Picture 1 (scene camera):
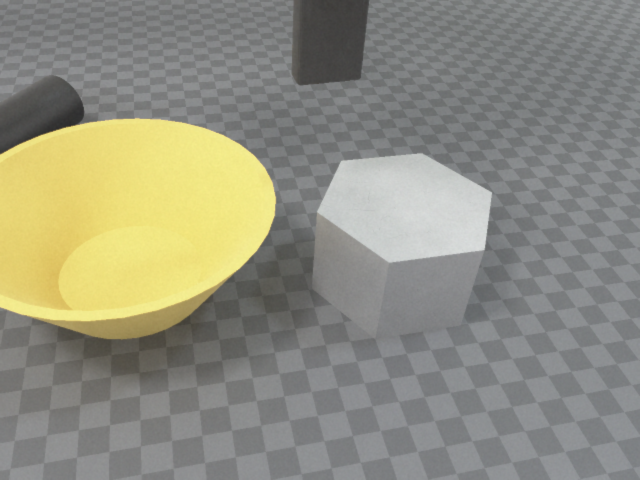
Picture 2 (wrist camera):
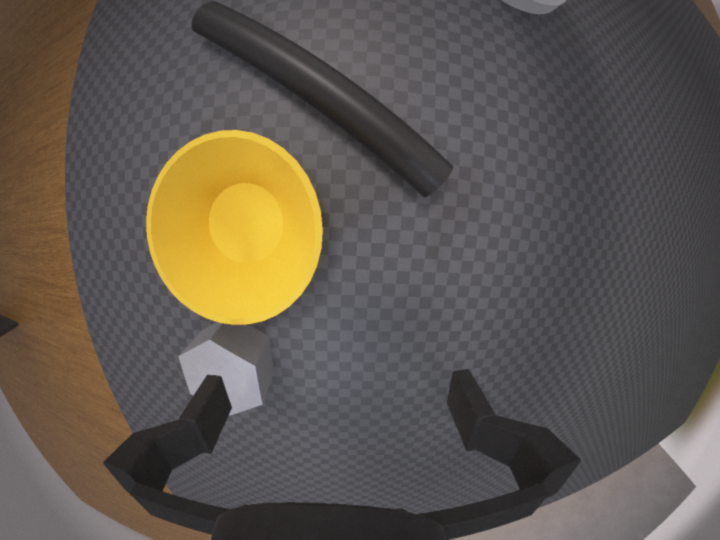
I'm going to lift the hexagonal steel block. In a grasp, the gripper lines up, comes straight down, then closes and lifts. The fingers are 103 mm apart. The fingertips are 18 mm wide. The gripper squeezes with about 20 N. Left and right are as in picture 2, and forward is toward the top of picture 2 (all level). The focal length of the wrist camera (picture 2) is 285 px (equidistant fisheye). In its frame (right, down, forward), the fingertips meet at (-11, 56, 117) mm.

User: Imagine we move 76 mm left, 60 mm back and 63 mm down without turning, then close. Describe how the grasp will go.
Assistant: It slips out as the fingers close.

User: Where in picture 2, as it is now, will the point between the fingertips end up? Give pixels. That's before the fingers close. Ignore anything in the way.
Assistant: (244, 395)

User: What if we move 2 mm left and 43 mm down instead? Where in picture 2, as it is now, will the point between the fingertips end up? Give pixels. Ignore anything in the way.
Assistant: (334, 346)

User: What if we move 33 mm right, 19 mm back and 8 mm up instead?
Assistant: (408, 434)
